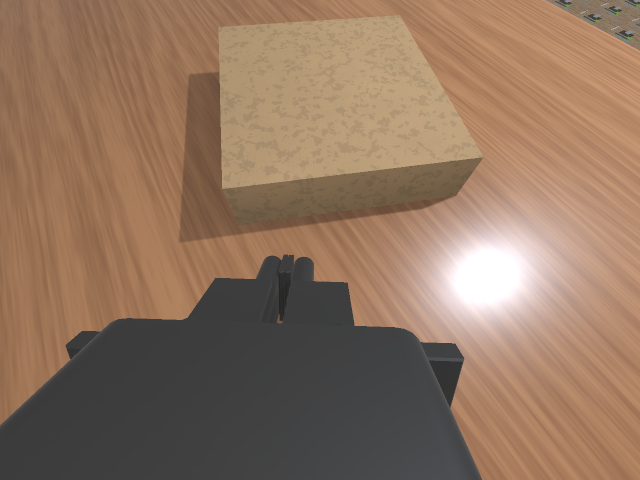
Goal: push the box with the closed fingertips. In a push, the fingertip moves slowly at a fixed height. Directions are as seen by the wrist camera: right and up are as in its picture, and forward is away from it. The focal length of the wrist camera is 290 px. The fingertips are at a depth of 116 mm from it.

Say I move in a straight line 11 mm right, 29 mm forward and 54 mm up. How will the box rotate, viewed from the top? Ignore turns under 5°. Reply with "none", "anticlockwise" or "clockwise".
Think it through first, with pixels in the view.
The push goes from (288, 277) to (316, 162).
In the view, it goes mostly up.
The center of mass is at (329, 106). Projected to the push's height, it's at (330, 101).
The push's line passes through the center of mass.
Pushing up, through the center of mass, slides it with almost no turn.
Answer: none

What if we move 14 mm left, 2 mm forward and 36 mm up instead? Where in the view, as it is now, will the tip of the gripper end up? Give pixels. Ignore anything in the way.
(254, 189)

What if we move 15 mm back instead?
(284, 283)
